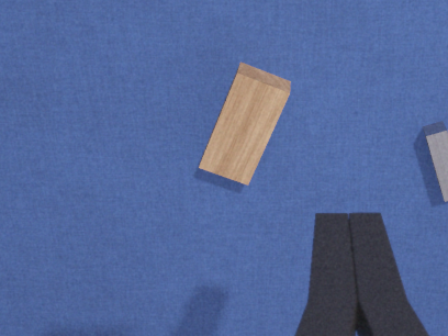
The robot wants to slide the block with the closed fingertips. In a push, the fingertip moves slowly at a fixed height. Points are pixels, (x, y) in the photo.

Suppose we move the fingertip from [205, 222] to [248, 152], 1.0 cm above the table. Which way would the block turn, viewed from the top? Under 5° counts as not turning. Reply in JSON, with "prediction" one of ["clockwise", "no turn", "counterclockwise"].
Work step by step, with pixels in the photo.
In the photo, it goes mostly up.
The center of mass is at [244, 124].
The push's line passes right of the center of mass.
Pushing up, right of the center of mass, turns it counterclockwise.
Answer: {"prediction": "counterclockwise"}
